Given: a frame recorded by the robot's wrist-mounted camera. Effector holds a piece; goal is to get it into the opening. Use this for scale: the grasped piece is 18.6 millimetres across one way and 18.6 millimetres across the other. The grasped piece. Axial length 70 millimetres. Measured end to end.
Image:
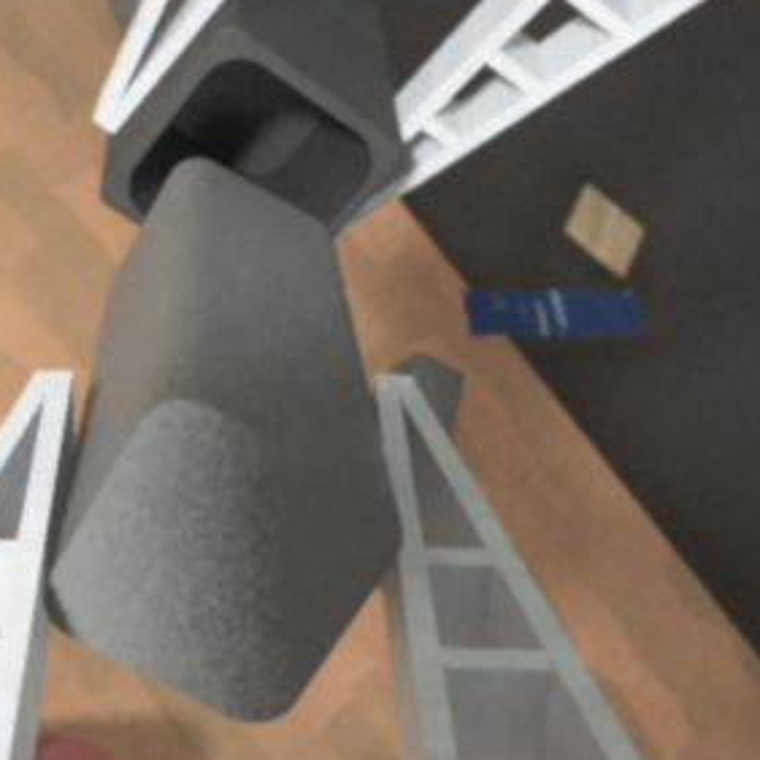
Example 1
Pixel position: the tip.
[220, 270]
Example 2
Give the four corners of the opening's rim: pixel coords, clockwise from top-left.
[230, 42], [389, 155], [266, 296], [112, 195]
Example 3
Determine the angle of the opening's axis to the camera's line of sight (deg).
25
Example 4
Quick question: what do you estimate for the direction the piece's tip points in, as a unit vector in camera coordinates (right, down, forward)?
[0.07, -0.41, 0.91]
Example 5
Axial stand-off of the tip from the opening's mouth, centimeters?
1.39 cm
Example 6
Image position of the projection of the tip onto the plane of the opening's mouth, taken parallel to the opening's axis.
[221, 209]
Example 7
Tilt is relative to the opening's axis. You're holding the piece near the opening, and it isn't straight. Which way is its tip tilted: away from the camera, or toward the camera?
away
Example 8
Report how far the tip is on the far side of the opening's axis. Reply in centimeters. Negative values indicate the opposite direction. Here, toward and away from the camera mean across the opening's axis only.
0.39
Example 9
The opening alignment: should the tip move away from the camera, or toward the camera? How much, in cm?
0.39 cm toward
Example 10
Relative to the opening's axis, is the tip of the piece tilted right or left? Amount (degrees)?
1° left
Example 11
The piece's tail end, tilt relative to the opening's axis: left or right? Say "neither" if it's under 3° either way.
neither
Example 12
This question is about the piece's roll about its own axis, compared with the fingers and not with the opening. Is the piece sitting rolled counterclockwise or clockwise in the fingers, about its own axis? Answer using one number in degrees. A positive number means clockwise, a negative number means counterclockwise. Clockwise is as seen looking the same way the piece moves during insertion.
29
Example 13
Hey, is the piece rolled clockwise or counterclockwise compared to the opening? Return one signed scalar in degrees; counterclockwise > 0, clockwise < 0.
7
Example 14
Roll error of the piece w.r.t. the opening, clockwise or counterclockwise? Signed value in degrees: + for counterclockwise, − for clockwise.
7
